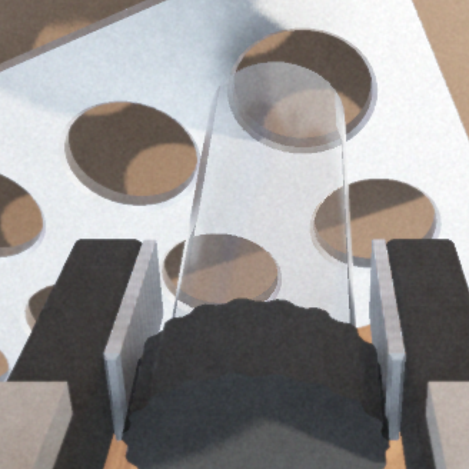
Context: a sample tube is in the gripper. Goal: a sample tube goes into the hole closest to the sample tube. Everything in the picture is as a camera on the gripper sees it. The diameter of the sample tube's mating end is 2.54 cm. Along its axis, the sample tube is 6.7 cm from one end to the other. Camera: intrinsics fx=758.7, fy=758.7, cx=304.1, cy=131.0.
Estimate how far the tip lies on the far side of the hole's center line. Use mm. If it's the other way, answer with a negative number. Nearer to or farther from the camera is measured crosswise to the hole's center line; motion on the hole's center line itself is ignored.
0.3
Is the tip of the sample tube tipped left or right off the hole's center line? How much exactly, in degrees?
0 degrees
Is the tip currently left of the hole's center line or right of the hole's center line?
Left
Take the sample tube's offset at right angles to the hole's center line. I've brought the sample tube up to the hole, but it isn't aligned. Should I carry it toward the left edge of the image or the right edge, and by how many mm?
The right edge, 4.8 mm
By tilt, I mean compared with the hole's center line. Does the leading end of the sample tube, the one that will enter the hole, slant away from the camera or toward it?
toward
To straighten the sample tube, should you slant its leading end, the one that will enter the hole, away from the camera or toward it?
away
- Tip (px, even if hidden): [277, 116]
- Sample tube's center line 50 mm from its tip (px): [263, 334]
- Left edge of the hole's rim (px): [232, 92]
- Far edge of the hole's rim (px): [300, 150]
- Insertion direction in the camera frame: [0.00, -0.59, 0.81]
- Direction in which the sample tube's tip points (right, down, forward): [0.01, -0.61, 0.79]
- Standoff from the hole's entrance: 7.1 mm
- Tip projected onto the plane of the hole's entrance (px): [278, 95]
